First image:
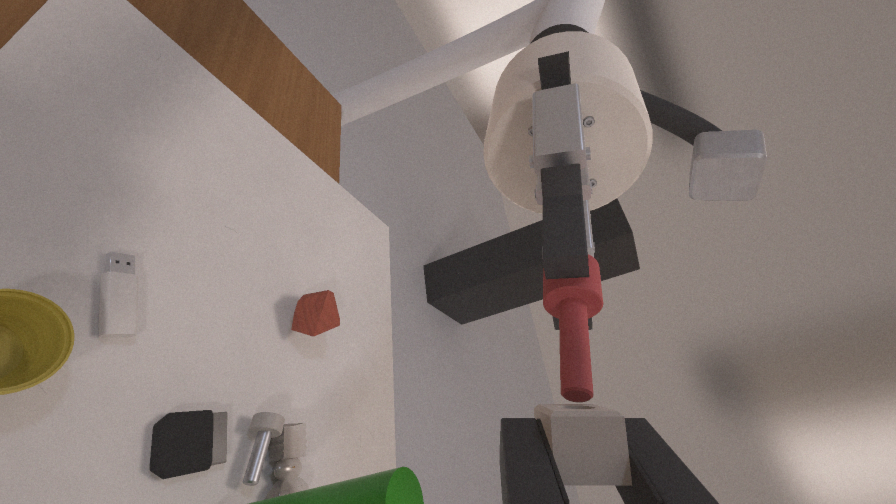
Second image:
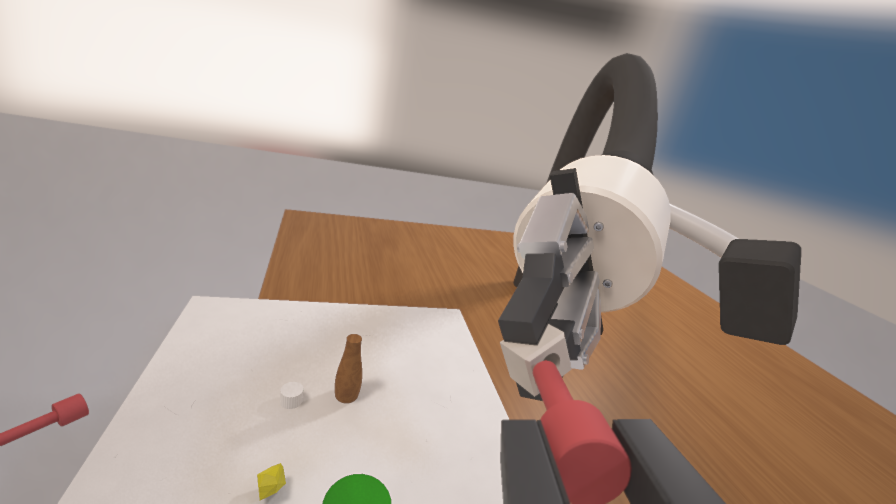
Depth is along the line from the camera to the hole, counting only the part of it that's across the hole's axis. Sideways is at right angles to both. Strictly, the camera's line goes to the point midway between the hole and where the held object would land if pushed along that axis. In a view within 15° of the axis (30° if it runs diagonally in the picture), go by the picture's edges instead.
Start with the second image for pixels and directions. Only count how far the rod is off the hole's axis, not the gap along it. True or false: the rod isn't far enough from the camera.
True
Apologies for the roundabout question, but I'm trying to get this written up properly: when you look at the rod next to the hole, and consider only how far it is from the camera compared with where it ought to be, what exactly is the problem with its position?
It's too close to the camera
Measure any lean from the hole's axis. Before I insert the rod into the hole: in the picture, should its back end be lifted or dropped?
Lifted
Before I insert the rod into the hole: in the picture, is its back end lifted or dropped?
Dropped
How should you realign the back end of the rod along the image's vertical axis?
Tilt it up
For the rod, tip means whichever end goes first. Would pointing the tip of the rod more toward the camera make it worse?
No
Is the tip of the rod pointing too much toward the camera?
No
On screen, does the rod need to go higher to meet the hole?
Yes
